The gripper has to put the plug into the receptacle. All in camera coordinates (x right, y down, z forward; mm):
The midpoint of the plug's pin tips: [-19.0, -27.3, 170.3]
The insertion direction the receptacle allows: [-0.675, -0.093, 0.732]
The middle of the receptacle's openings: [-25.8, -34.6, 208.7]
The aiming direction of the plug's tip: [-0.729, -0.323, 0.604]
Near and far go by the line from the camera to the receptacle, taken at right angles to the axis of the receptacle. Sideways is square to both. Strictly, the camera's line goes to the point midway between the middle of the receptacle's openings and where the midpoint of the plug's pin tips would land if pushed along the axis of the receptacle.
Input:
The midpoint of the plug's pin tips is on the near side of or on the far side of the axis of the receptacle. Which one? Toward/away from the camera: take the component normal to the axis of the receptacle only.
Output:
Near side
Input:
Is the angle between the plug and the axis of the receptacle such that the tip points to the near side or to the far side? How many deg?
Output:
Near side, 5°
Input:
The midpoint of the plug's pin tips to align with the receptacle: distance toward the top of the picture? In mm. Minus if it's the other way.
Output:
1.1
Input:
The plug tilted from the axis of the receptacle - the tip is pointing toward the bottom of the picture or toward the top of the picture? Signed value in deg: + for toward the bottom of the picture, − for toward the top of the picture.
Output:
-14
